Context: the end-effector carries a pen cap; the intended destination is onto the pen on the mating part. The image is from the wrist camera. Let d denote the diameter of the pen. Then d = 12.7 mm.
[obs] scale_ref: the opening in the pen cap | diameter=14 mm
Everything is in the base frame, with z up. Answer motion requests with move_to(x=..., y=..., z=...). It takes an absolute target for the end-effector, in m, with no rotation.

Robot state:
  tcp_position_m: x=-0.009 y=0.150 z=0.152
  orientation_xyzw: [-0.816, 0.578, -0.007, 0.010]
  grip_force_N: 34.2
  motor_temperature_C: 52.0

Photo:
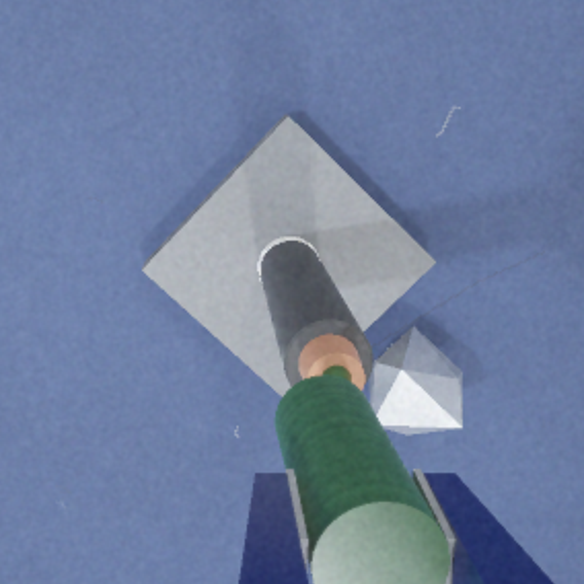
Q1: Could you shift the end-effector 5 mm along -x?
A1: move_to(x=-0.014, y=0.150, z=0.152)
